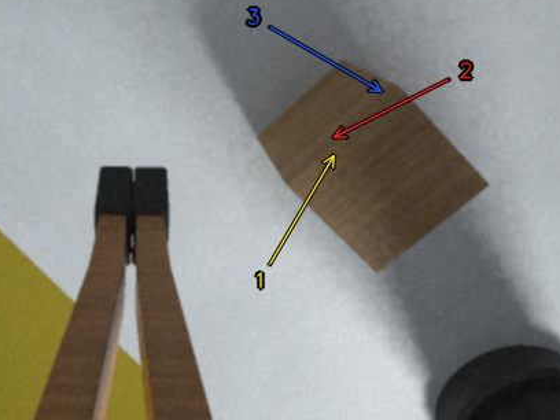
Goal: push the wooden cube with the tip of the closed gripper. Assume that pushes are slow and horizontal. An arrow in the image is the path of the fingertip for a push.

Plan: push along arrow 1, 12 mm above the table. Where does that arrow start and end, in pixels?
From [269, 264] to [333, 155]

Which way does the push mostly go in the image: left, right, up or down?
up

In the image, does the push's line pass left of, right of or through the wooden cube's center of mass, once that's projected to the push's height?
Through it

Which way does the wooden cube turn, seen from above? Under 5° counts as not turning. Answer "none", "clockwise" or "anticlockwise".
none
